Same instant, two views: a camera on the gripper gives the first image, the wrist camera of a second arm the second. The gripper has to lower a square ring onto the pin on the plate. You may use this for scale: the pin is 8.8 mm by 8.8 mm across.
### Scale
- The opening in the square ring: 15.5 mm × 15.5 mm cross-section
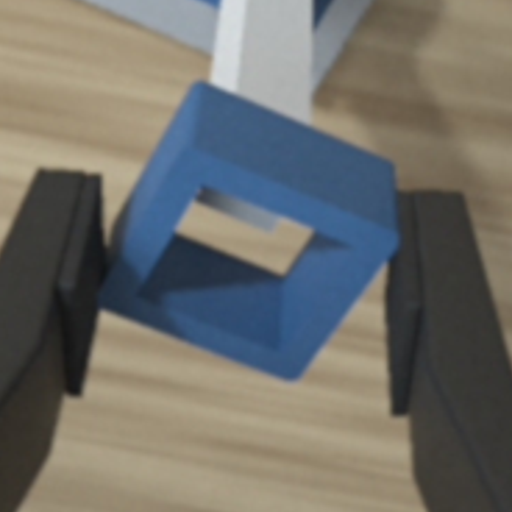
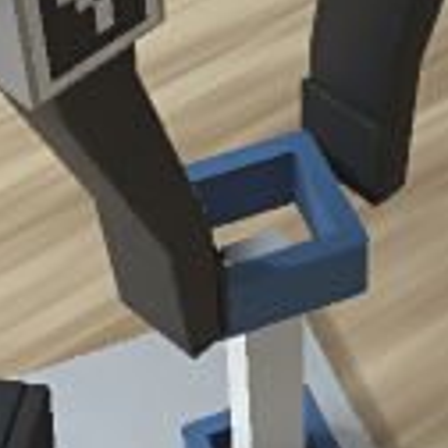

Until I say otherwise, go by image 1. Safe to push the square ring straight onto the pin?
Yes. It's lined up and straight, so push it straight on.

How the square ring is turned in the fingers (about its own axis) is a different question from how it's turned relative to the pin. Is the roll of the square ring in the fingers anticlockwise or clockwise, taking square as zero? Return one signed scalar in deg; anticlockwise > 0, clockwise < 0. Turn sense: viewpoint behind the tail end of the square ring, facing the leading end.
-24

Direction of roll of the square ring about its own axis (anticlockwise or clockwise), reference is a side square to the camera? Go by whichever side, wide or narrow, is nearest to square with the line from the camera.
Clockwise
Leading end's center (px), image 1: (249, 197)
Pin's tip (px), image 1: (250, 188)
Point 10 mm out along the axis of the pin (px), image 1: (245, 256)
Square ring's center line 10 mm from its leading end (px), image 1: (243, 265)
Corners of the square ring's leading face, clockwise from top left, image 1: (195, 74), (398, 161), (297, 305), (107, 230)
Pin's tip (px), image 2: (261, 259)
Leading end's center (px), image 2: (263, 259)
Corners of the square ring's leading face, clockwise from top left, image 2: (160, 226), (307, 180), (370, 292), (215, 345)
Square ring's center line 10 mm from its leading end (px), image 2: (261, 211)
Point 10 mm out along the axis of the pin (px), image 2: (259, 212)
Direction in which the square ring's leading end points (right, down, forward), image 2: [-0.01, 0.68, 0.73]
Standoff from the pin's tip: 1 mm
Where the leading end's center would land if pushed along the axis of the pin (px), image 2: (263, 262)
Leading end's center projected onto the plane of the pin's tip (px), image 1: (249, 192)

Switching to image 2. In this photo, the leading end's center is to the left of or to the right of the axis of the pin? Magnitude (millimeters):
0 mm
